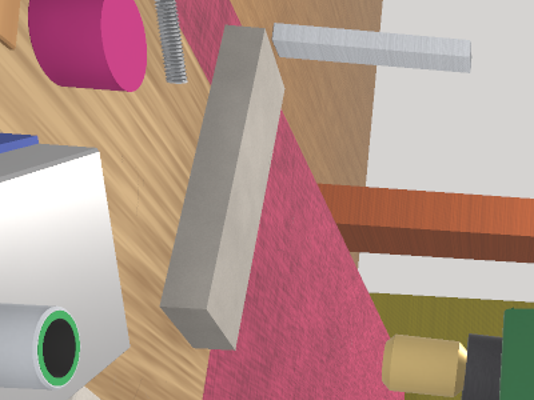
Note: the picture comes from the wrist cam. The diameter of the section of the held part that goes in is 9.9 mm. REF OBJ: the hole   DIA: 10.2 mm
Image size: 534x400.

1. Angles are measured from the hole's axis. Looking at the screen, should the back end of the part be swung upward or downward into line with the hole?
upward
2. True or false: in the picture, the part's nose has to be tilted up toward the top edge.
False
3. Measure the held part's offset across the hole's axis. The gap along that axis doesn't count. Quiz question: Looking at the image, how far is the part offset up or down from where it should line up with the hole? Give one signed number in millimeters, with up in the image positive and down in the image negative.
+1 mm
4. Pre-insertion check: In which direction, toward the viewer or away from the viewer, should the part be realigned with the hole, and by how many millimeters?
Away from the viewer, 1 mm
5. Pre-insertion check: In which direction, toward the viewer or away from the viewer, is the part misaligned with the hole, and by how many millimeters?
Toward the viewer, 1 mm
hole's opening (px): [59, 348]
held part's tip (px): [384, 361]
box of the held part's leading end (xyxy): [381, 341, 386, 381]
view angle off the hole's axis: 62.3°
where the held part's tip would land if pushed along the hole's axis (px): [57, 344]
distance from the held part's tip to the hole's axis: 1 mm
